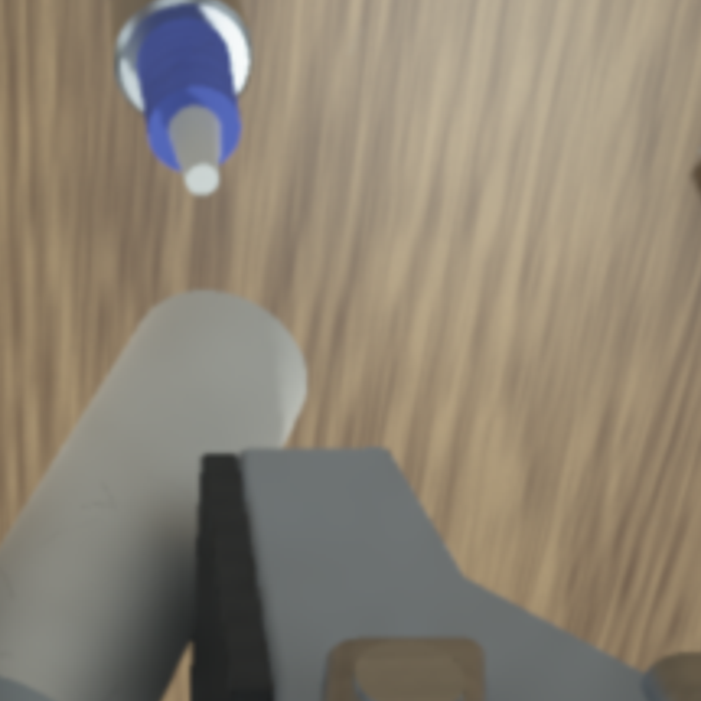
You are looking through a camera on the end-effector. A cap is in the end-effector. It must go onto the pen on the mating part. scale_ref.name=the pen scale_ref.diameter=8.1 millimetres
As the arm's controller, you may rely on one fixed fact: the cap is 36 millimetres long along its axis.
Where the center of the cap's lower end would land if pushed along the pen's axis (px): [194, 195]
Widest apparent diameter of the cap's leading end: 181 px
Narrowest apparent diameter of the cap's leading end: 144 px
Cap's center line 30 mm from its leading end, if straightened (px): [267, 683]
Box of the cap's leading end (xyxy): [134, 287, 307, 441]
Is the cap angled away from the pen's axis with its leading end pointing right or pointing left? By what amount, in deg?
Right, 21.7°
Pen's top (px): [202, 179]
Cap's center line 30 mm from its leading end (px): [50, 675]
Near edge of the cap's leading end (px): [208, 287]
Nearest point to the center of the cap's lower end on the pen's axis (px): [229, 349]
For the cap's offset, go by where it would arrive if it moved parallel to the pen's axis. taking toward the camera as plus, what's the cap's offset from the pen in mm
-1 mm
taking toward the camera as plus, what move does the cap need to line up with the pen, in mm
+1 mm
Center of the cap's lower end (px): [220, 366]
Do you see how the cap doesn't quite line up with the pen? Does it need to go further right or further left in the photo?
It needs to go further right.
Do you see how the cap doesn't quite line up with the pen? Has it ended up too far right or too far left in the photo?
It's ended up too far left.
